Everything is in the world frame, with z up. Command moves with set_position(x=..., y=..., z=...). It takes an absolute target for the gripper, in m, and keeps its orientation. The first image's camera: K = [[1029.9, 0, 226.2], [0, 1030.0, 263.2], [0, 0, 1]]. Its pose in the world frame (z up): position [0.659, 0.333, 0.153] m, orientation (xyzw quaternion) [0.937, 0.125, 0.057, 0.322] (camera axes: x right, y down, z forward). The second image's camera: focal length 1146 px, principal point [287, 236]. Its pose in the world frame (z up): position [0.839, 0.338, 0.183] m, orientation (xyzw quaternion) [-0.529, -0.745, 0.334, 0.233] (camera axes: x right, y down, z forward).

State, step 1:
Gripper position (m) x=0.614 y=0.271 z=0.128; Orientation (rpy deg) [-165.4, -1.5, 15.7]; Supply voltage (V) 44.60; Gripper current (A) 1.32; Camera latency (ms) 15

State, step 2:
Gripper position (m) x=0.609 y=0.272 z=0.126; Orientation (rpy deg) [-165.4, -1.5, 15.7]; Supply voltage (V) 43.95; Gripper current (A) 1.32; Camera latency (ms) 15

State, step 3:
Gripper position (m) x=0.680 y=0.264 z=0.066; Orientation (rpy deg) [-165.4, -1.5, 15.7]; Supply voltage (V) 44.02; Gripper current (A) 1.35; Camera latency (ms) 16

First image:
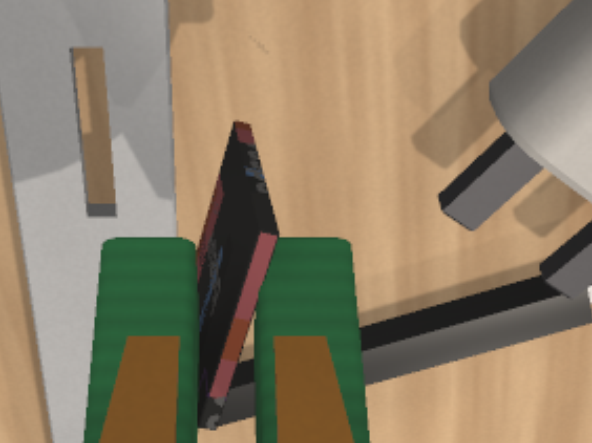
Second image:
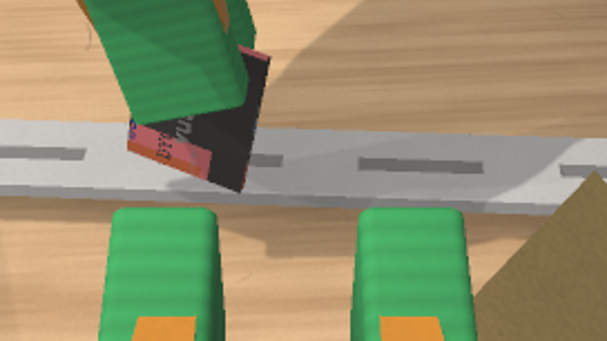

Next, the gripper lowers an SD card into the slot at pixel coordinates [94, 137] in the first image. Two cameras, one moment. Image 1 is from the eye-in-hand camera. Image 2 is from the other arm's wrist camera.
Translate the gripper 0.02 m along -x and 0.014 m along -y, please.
set_position(x=0.660, y=0.250, z=0.066)
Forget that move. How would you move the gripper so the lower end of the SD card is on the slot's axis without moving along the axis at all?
set_position(x=0.663, y=0.264, z=0.066)
